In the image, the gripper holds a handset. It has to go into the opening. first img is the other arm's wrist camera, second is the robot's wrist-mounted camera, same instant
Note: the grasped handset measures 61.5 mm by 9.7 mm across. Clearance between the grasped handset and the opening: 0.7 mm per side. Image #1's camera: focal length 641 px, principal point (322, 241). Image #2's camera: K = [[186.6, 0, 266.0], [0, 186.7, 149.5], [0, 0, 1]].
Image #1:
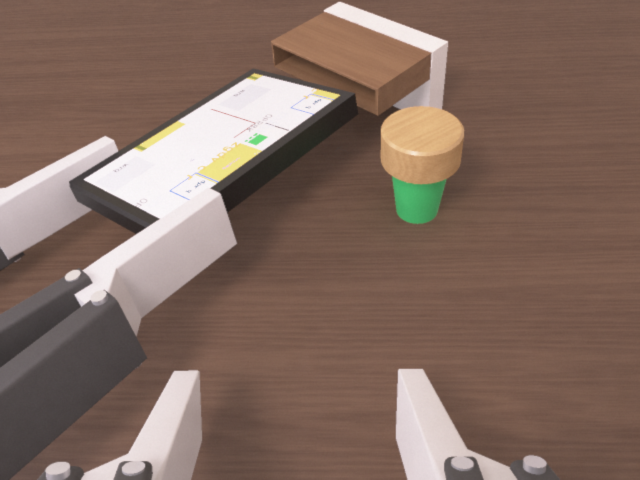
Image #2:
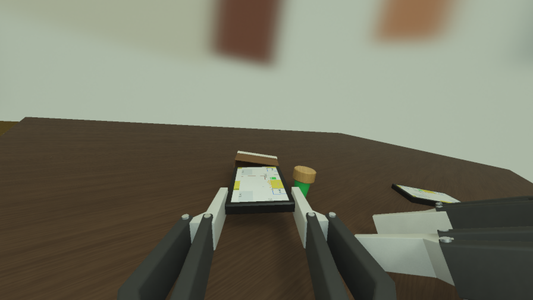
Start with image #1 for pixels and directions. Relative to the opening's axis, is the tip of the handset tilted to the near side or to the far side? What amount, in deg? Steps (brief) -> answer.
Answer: If it were straight, the handset would be seen about 55° from end-on
It's seen about 53° from end-on
Its tail end leans 55 - 53 = 2° to the near side, so its tip points to the far side
Answer: 2° to the far side
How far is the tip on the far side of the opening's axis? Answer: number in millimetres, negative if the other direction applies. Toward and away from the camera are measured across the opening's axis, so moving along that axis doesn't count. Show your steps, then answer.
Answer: Image #1: tip at (304, 88), opening at (321, 77)
Image #2: tip at (256, 169), opening at (256, 166)
Let g be the gap along the axis, d the offset away from image #1's camera, and s the offset downward in image #1
s ≈ 0.4 mm
In image #1 it looks 9.0 mm out along the axis: 0.8 g + 0.6 d = 9.0
In image #2 it looks 0.8 mm across the axis (right is positive): -0.82 d + 0.57 s = 0.8
Solving: g = 11.8 mm, d = -0.7 mm
Answer: -0.7
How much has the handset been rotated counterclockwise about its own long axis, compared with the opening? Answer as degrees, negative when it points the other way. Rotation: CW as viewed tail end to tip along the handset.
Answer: 9
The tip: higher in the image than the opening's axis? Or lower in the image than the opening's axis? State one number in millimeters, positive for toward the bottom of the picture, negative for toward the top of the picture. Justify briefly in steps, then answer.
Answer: Tip at (304, 88), opening at (321, 77)
Gap along the axis ≈ 11.7 mm
Pushed straight in, it lands at (323, 77)
Its miss has a component of 0.9 px toward the bottom of the picture
Scale that way ≈ 2.27 px/mm
Offset = 0.9 / 2.27 = 0.4 mm
Answer: 0.4
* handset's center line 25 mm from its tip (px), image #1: (265, 115)
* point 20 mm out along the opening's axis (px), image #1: (290, 96)
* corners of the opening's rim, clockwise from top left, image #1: (272, 44), (375, 90), (375, 112), (275, 65)
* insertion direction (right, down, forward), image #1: [0.69, -0.55, 0.48]
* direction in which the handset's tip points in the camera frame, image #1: [0.65, -0.57, 0.50]
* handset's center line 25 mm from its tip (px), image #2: (257, 175)
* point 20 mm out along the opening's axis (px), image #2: (256, 171)
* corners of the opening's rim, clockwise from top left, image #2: (235, 160), (278, 166), (276, 173), (234, 167)
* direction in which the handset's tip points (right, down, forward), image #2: [-0.08, -0.24, 0.97]
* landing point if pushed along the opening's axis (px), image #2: (256, 166)
